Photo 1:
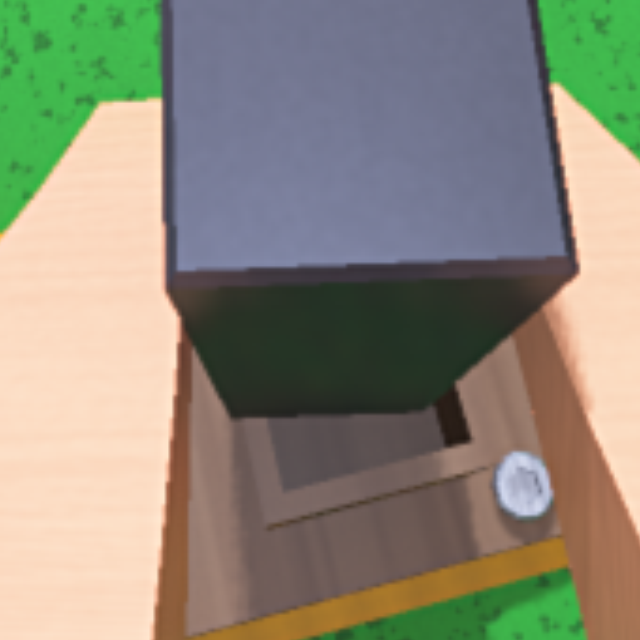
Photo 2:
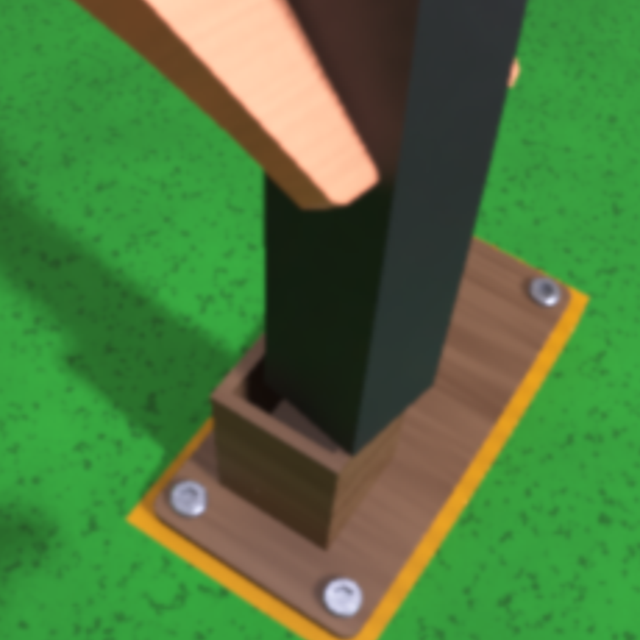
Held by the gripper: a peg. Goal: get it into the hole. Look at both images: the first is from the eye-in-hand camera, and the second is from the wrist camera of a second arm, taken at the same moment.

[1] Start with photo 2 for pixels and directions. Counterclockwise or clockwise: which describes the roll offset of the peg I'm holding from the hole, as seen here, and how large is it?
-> Clockwise, 11°.
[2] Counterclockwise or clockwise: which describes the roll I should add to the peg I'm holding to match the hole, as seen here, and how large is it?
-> Counterclockwise, 11°.
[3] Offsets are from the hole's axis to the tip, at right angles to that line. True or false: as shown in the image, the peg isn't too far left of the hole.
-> True
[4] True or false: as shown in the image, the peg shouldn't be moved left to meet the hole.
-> False
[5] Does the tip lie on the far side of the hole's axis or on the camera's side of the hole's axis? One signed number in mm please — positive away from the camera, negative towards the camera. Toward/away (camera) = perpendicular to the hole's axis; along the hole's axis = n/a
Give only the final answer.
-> -0.5
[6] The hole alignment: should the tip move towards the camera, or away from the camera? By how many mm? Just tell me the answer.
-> Away, 0.5 mm
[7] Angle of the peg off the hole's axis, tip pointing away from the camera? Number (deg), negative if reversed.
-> -1
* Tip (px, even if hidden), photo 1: (319, 312)
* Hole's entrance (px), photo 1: (351, 361)
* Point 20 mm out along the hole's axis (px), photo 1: (362, 334)
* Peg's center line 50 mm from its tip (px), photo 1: (333, 215)
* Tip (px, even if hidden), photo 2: (349, 385)
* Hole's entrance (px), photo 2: (315, 379)
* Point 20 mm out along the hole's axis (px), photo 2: (321, 300)
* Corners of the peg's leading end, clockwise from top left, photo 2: (270, 384), (346, 322), (427, 387), (351, 455)
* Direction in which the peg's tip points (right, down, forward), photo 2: [0.04, 0.49, 0.87]
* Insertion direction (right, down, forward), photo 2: [0.04, 0.48, 0.87]
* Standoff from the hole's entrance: 0.3 mm
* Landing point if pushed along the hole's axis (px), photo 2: (349, 386)
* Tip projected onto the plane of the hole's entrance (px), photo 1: (319, 312)
